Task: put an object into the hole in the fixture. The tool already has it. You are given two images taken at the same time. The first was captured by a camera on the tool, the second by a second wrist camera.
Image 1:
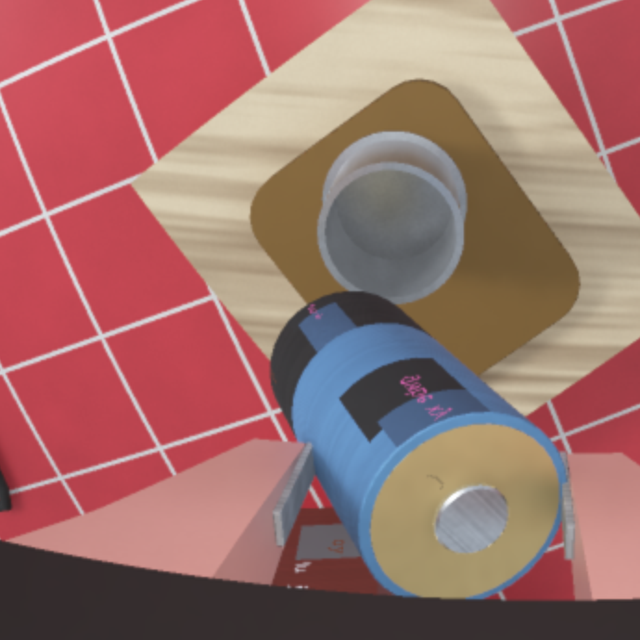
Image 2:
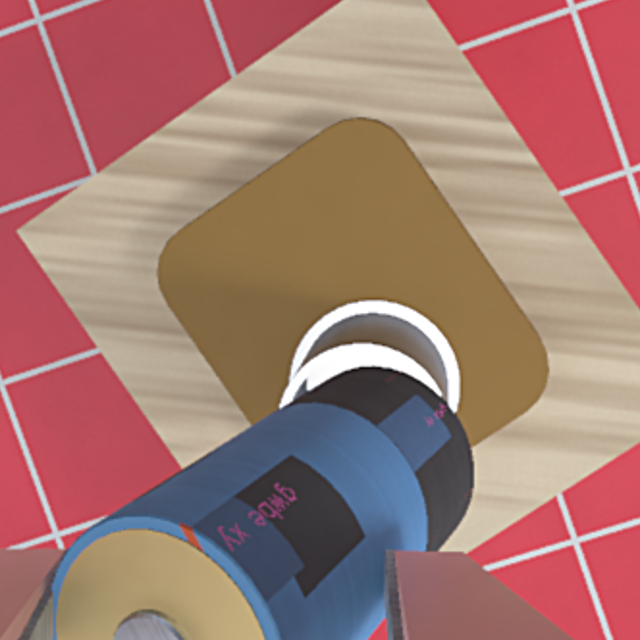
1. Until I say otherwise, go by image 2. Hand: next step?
Tilt the object's back end 19.1° right and 6.2° to the near side, pivoting on its tip. Shift the object 4 mm left and 11 mm to the far side. Then slide it straight in.
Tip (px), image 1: [347, 366]
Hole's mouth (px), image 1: [390, 234]
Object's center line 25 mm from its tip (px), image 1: [396, 429]
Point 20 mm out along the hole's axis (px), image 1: [387, 264]
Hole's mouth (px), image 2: [362, 429]
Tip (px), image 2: [383, 458]
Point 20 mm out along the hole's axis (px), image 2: [352, 471]
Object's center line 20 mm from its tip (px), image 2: [314, 519]
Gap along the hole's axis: 43 mm
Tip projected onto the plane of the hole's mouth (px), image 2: [399, 373]
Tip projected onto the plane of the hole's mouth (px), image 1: [362, 282]
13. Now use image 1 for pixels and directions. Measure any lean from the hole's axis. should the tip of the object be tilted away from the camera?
no
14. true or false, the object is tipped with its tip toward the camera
false
